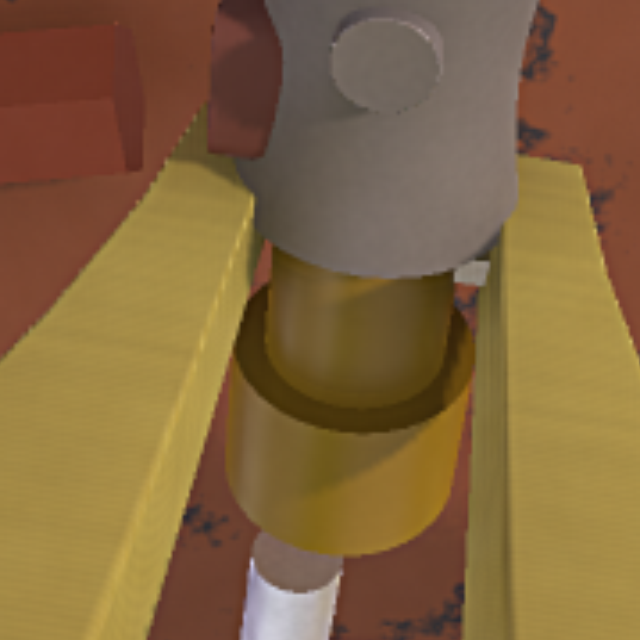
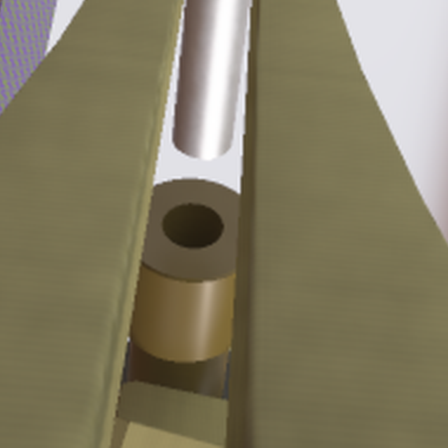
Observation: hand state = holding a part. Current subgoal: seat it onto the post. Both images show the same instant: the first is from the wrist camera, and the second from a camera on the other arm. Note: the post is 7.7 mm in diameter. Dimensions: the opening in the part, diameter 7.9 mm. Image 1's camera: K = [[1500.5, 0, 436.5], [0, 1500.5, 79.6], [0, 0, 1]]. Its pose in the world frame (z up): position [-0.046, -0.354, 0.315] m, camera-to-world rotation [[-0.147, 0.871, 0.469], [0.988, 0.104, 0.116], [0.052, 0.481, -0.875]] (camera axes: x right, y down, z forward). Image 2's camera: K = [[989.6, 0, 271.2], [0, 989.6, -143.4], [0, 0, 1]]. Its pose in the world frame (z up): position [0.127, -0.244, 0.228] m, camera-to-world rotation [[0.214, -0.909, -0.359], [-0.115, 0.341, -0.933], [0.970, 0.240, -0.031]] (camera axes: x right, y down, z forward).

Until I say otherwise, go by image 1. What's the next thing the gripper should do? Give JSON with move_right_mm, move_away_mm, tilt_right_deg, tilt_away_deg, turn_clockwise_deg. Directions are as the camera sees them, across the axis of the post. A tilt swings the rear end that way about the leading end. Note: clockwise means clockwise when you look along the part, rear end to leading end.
{"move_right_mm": -2.2, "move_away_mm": 0.1, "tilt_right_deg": 2, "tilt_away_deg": 0, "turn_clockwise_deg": 0}
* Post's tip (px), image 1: (297, 554)
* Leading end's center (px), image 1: (339, 464)
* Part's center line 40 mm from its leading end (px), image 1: (393, 41)
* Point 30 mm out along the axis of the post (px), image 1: (339, 287)
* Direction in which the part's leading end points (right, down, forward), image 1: [-0.12, 0.82, 0.55]
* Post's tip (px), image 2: (202, 139)
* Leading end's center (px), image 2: (192, 225)
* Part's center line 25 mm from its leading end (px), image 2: (177, 366)
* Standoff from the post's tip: 12 mm
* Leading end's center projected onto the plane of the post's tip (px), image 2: (201, 150)
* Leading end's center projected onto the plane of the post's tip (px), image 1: (323, 558)
